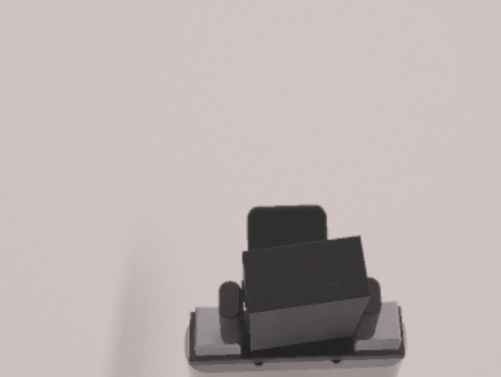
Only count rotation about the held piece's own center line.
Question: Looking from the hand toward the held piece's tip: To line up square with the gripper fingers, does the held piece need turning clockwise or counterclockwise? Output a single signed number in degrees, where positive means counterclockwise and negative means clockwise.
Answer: 6
